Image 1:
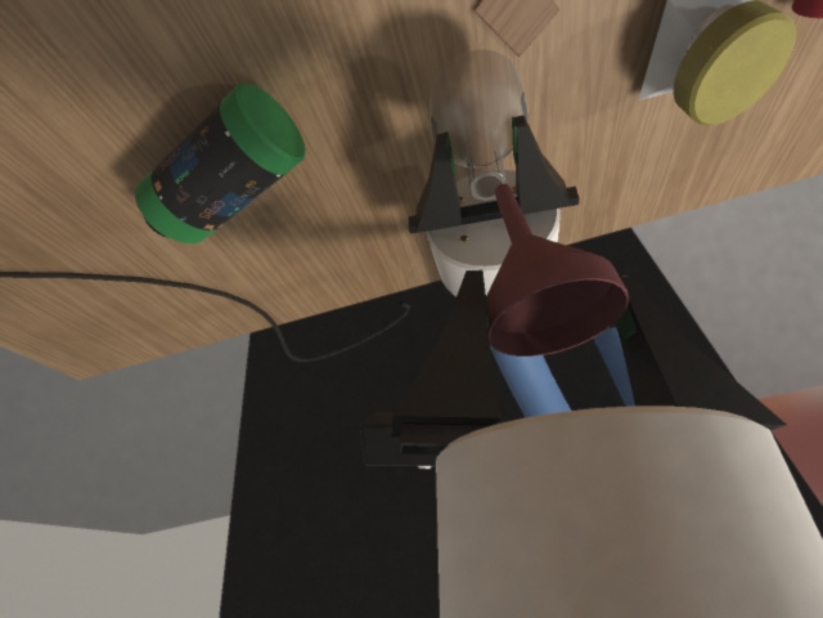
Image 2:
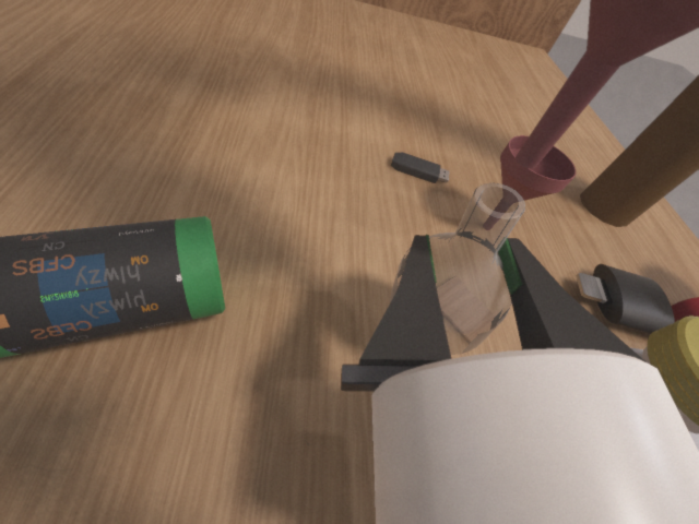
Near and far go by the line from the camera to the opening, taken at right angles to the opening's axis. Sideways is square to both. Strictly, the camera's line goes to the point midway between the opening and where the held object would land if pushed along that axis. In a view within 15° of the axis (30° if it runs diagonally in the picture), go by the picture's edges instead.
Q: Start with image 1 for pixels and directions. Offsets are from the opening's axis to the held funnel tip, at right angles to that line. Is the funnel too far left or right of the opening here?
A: right
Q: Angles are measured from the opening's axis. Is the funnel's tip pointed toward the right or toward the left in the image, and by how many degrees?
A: Toward the left, 8°
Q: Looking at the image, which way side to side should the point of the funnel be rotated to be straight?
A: Right
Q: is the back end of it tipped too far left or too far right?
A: right
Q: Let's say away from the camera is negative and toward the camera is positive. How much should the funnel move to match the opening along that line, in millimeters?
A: -5.8 mm
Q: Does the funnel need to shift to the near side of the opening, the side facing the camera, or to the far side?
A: far
